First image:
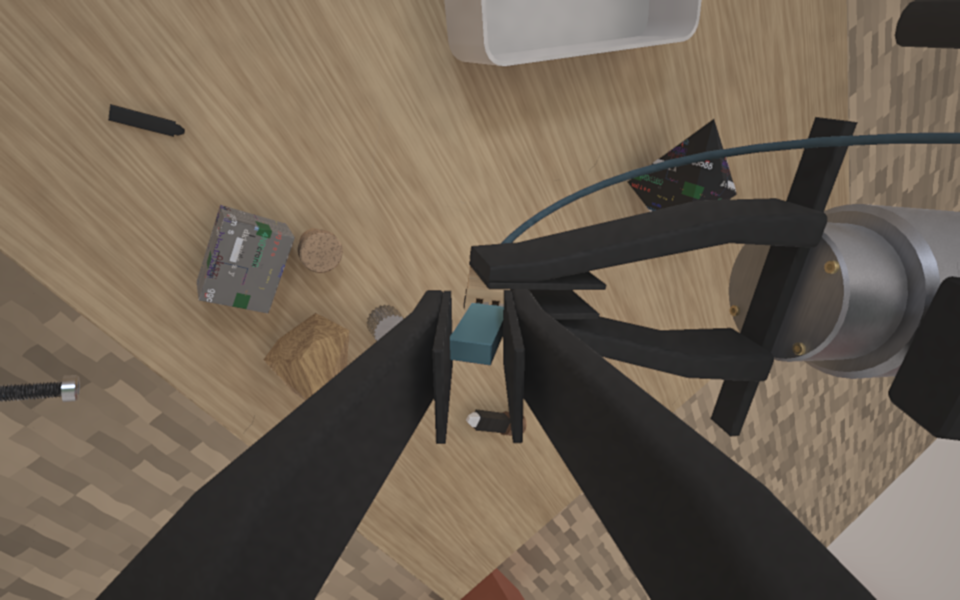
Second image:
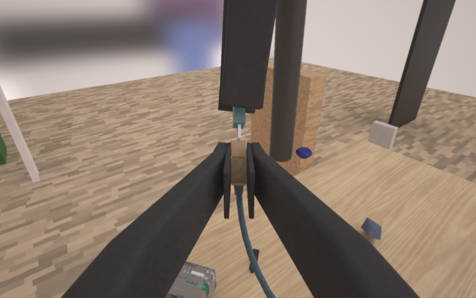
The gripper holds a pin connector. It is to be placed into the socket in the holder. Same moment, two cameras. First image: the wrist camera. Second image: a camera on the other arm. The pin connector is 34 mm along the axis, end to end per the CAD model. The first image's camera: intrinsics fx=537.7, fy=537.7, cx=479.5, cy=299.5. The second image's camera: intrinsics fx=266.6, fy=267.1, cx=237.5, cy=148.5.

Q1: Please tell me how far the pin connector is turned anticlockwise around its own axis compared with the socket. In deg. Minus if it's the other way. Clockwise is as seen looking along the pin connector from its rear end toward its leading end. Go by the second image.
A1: 5
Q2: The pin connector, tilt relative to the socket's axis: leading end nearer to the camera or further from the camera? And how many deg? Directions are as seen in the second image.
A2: 11 degrees nearer
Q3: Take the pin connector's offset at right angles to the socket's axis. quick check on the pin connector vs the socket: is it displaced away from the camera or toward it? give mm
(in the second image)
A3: toward the camera, 2.2 mm
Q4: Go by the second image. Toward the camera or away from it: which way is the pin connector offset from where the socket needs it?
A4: Toward
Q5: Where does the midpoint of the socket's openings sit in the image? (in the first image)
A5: (487, 303)
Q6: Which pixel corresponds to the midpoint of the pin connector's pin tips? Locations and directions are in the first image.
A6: (494, 305)
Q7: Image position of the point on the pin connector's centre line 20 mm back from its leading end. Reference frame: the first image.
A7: (481, 330)
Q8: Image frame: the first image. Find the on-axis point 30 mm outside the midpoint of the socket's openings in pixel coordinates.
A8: (486, 347)
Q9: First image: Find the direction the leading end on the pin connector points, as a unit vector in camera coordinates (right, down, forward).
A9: [0.21, -0.34, 0.92]
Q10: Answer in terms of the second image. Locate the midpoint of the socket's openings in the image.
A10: (238, 140)
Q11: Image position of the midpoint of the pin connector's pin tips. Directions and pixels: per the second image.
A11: (238, 139)
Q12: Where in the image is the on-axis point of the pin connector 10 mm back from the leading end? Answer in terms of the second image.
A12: (238, 121)
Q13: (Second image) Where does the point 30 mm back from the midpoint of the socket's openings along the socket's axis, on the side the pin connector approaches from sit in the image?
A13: (238, 86)
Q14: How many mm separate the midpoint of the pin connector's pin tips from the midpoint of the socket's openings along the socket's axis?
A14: 0.8 mm
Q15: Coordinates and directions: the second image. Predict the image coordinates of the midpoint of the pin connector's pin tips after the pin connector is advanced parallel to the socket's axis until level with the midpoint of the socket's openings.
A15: (238, 140)
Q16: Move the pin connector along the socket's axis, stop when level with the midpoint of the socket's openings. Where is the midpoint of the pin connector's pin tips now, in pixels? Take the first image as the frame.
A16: (494, 304)
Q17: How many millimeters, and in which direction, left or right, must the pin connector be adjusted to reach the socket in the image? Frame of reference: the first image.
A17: 2.2 mm, left
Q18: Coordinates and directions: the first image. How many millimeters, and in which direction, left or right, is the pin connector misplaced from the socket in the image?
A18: 2.2 mm, right
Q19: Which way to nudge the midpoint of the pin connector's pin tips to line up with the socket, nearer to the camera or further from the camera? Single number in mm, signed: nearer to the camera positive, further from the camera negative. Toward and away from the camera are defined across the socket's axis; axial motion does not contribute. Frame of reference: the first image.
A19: 0.3
